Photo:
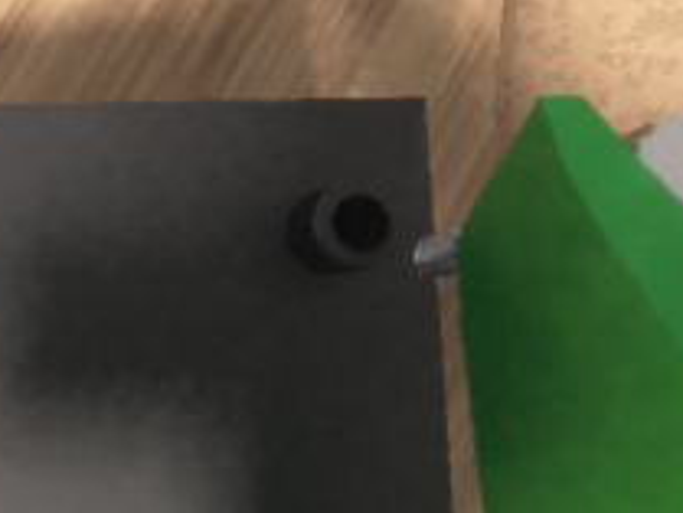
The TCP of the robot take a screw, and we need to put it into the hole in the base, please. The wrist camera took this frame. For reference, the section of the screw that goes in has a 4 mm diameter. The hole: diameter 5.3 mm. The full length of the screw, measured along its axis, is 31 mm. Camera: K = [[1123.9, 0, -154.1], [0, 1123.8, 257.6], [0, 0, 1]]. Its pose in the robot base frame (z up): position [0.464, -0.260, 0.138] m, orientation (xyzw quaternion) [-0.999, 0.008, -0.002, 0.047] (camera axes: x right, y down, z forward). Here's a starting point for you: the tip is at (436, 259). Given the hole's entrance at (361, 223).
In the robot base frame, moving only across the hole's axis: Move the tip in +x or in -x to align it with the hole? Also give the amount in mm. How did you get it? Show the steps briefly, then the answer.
Move down in the image ≈ -4.5 mm, along [0.20, -0.98, 0.00]
Move away from the camera ≈ -4.4 mm, along [0.98, 0.20, 0.00]
x: -4.5 × 0.2 + -4.4 × 0.98 = -5.2 mm
Answer: 5.2 mm -x
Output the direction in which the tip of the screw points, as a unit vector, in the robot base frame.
[0.00, -0.05, -1.00]
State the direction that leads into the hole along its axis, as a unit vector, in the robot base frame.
[0.00, 0.00, -1.00]
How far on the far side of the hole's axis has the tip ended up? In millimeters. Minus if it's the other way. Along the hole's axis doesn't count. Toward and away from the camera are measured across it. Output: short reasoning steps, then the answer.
Tip at (436, 259), hole at (361, 223)
Gap along the axis ≈ 2.4 mm
Pushed straight in, it lands at (422, 261)
Its miss has a component of 48.7 px away from the camera
Scale that way ≈ 11.12 px/mm
Offset = 48.7 / 11.12 = 4.4 mm
Answer: 4.4
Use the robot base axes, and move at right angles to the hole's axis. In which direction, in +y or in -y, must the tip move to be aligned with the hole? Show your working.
Move down in the image ≈ -4.5 mm, along [0.20, -0.98, 0.00]
Move away from the camera ≈ -4.4 mm, along [0.98, 0.20, 0.00]
y: -4.5 × -0.98 + -4.4 × 0.2 = 3.5 mm
Answer: +y
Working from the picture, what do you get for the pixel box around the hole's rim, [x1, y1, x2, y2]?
[331, 193, 391, 252]
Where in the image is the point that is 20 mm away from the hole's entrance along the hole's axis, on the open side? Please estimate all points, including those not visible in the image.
(489, 187)
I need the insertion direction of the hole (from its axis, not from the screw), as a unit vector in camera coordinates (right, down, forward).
[0.00, 0.09, 1.00]
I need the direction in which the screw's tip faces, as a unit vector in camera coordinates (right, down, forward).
[-0.01, 0.14, 0.99]
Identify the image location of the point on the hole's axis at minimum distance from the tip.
(373, 219)
